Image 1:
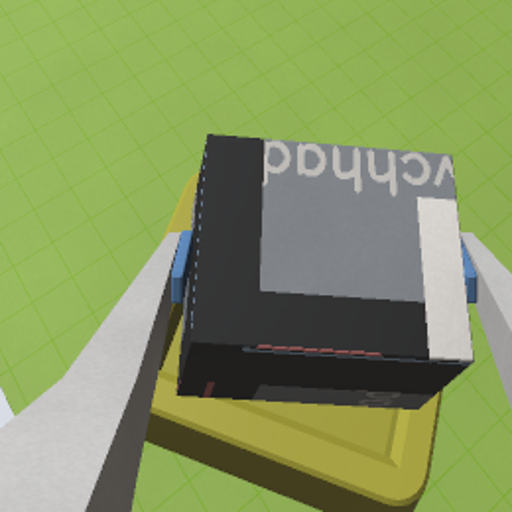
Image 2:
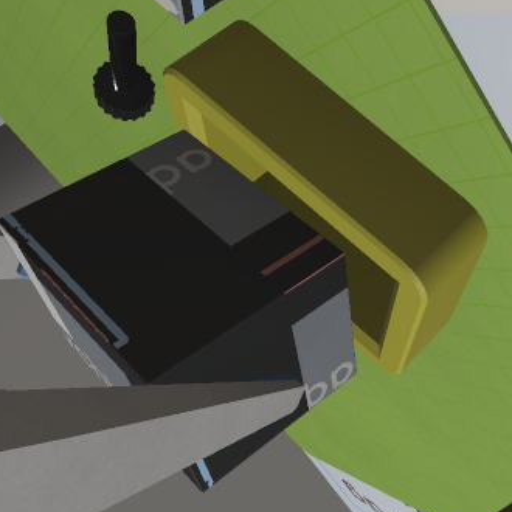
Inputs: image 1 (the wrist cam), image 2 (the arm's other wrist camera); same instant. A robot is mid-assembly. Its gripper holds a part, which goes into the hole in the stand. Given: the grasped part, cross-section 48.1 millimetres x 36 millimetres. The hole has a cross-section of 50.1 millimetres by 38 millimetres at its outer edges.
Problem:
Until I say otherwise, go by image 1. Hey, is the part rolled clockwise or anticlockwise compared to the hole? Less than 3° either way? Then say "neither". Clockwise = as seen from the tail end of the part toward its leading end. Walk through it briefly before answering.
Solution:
Across its leading end, its midline runs from [184, 296] to [410, 311]
Matched to the hole, that would run from [192, 260] to [408, 348]
So it's rolled about 17° anticlockwise
=> Anticlockwise
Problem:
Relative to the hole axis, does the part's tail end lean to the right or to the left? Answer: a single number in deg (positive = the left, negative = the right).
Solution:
-6
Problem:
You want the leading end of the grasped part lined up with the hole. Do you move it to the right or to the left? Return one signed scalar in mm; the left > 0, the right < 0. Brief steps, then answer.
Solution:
Leading end at [299, 303], hole at [295, 311]
Gap along the axis ≈ 4.4 mm
Pushed straight in, it lands at [297, 313]
Its miss has a component of 2.0 px to the right
Scale that way ≈ 4.73 px/mm
Offset = 2.0 / 4.73 = 0.4 mm
=> 0.4
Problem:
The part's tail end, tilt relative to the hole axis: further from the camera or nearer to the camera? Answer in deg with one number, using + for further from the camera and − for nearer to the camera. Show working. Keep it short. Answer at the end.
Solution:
If it were straight, the part would be seen about 24° from end-on
It's seen about 18° from end-on
Its tail end leans 24 - 18 = 6° nearer to the camera, so its leading end points further from the camera
=> -6
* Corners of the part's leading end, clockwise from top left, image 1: [192, 208], [404, 224], [417, 410], [175, 396]
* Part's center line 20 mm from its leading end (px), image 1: [315, 273]
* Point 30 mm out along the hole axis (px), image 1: [308, 242]
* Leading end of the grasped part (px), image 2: [273, 253]
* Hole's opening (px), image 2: [290, 241]
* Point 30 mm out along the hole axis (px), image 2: [177, 340]
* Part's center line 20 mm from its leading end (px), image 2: [189, 306]
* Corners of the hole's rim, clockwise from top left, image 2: [190, 110], [390, 280], [373, 351], [214, 212]
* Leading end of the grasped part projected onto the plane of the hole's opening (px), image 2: [288, 240]
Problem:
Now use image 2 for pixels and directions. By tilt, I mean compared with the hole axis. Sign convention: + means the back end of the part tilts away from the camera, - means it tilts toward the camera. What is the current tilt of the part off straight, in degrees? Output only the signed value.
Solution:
-4
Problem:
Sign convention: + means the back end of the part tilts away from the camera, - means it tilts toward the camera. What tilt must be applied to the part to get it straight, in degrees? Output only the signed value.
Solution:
+4
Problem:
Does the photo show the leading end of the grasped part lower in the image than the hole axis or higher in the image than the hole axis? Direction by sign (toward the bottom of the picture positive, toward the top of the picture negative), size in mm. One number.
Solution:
-0.5
